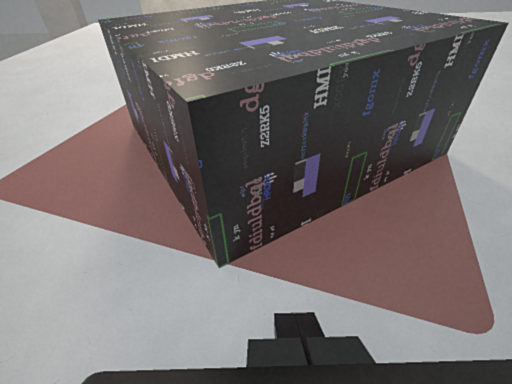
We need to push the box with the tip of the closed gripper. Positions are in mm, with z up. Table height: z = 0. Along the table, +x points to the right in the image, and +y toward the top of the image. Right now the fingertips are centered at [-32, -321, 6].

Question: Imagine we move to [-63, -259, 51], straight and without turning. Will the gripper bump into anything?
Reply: Yes.

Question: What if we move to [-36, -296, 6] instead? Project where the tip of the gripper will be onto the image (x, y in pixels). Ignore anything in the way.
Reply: [282, 275]

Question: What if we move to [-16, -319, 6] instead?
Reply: [328, 316]
